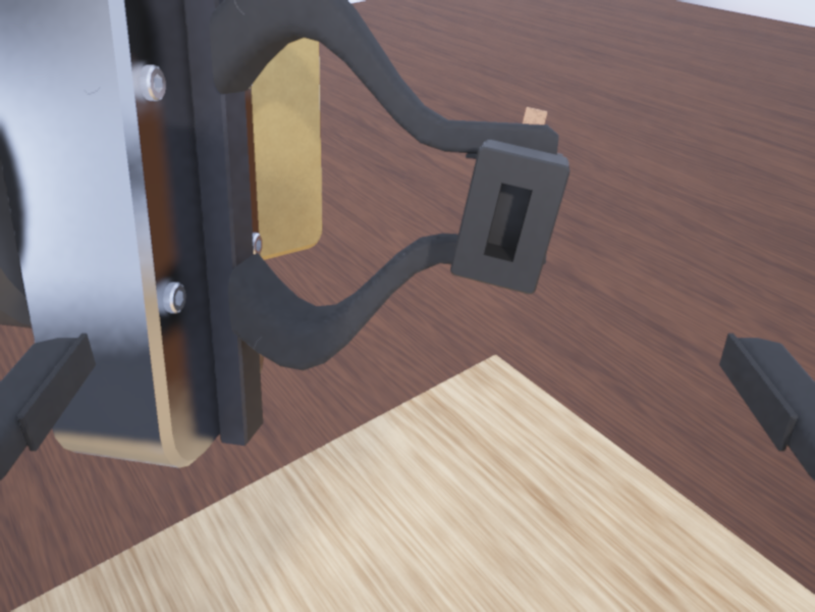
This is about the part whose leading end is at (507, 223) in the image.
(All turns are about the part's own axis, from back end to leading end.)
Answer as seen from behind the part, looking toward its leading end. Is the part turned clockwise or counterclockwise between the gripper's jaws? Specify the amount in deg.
counterclockwise, 9.8 degrees
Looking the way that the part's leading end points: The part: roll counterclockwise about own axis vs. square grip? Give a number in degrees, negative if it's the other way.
9.8
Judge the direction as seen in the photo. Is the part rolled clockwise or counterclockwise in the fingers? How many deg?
clockwise, 9.8 degrees
